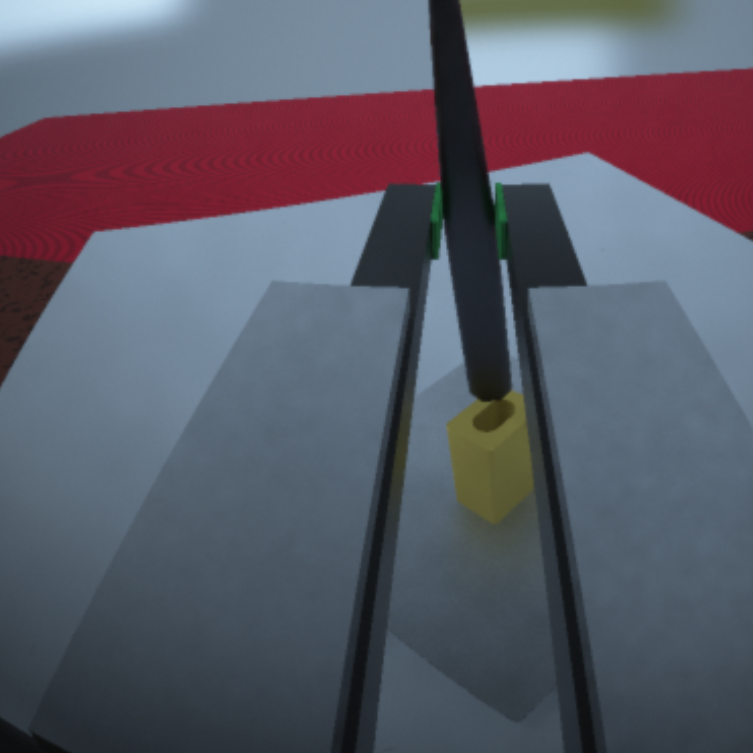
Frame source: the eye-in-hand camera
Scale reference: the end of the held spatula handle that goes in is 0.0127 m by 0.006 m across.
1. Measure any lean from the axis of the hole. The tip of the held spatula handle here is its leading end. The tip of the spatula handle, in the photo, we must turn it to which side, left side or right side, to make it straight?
left
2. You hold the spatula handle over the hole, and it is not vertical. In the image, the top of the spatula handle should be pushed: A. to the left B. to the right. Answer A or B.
B
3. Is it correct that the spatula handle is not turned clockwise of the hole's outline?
No
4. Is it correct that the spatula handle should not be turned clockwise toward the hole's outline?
Yes
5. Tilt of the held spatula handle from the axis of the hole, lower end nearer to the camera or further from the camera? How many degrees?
Further, 3°
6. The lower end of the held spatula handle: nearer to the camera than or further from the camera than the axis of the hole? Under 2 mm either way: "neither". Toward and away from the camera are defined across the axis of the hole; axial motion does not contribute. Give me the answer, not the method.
Further
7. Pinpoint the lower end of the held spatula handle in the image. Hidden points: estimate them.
(491, 397)
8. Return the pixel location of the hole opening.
(494, 415)
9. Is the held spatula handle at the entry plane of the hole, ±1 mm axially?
No
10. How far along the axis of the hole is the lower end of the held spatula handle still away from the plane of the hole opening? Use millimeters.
4 mm
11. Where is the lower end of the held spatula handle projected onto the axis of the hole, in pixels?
(493, 405)
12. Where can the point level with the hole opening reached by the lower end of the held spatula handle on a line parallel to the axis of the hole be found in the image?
(492, 407)
